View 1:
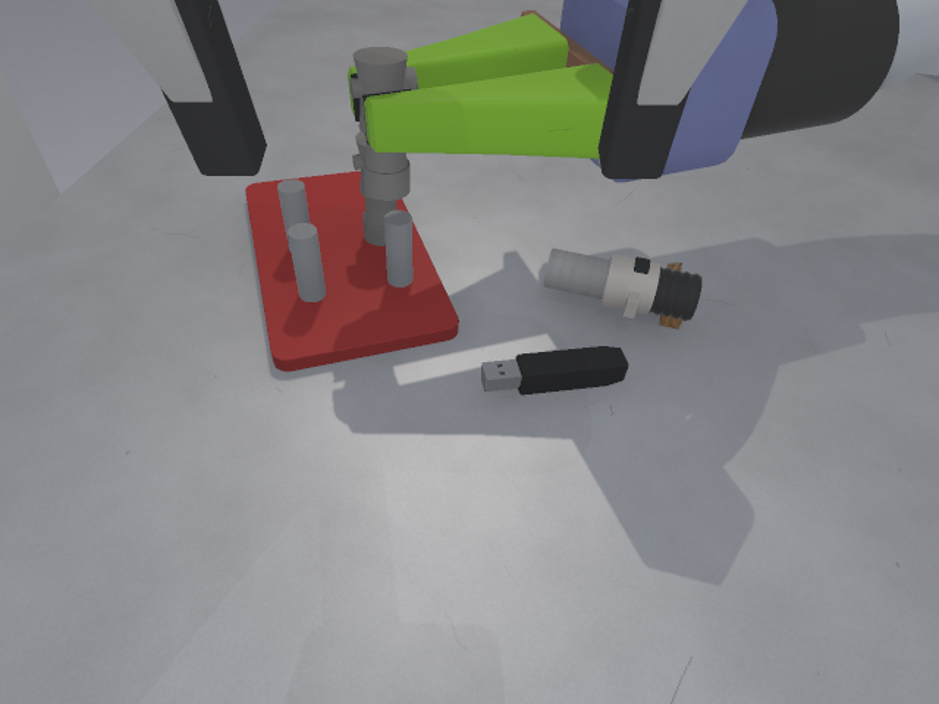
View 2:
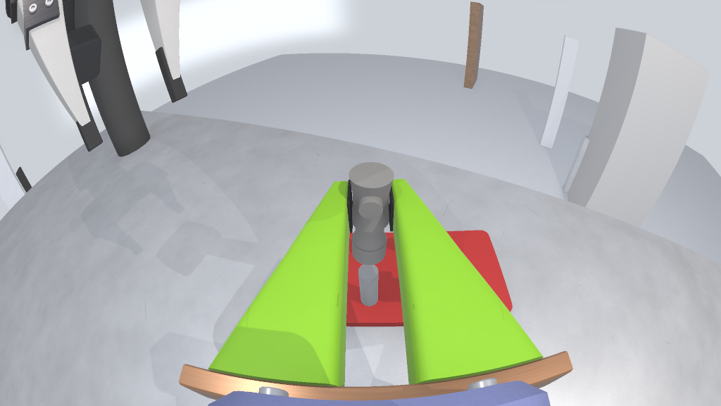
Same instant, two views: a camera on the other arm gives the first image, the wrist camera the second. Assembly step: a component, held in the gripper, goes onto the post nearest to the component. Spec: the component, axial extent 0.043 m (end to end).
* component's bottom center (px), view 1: (387, 190)
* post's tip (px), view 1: (398, 217)
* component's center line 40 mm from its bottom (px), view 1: (381, 67)
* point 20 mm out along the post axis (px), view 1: (396, 166)
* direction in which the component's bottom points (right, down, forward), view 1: [-0.04, 0.73, 0.68]
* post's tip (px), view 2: (368, 271)
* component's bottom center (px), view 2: (368, 252)
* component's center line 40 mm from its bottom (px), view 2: (371, 182)
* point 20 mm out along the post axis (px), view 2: (367, 244)
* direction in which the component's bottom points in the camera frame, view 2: [0.00, 0.76, 0.65]
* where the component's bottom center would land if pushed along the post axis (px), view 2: (369, 266)
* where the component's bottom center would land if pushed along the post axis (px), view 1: (389, 218)
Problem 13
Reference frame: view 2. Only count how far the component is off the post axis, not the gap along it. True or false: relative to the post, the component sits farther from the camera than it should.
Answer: True
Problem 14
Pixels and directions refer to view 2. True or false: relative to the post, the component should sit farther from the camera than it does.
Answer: False
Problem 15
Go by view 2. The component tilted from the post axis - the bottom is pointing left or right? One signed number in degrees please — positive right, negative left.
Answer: -3
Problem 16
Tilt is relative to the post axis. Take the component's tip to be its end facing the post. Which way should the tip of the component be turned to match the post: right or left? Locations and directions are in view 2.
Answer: Right
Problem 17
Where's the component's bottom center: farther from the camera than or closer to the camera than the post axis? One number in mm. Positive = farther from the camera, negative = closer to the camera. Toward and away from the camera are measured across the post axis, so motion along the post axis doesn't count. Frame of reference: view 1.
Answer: -0.2
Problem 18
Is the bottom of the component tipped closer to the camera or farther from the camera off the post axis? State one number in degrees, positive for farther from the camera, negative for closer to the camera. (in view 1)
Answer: -3
